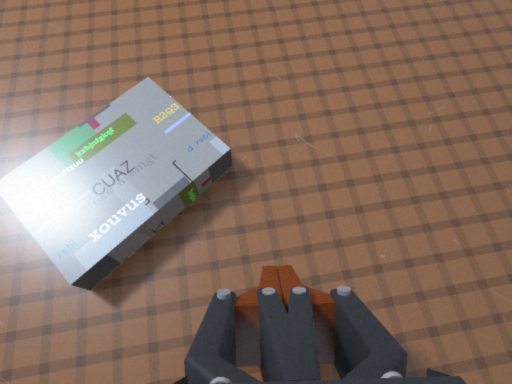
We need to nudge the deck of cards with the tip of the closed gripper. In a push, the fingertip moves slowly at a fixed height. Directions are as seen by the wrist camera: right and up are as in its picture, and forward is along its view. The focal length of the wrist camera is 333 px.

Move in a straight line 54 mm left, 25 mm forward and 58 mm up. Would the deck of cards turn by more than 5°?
Yes

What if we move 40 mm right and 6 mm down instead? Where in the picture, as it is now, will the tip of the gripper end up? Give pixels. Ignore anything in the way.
(369, 304)

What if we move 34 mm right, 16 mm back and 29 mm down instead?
(367, 378)
